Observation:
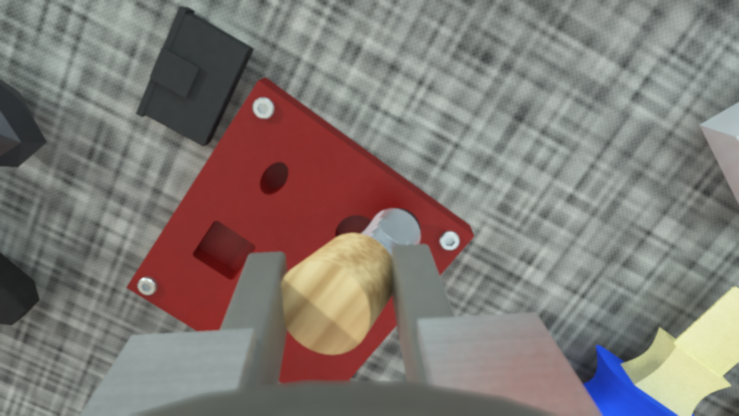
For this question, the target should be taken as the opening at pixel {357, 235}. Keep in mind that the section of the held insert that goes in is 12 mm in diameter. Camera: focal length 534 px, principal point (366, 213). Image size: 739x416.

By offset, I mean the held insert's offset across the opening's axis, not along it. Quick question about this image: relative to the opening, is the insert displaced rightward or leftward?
It's displaced rightward.

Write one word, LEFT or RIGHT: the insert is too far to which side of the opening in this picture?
RIGHT

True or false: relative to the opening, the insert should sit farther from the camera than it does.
True

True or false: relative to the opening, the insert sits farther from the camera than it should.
False

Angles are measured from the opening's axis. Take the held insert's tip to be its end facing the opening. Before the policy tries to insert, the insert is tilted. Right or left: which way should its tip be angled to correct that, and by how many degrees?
Left, 16.8 degrees

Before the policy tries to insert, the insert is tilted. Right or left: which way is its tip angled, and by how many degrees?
Right, 16.8 degrees

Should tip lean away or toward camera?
toward
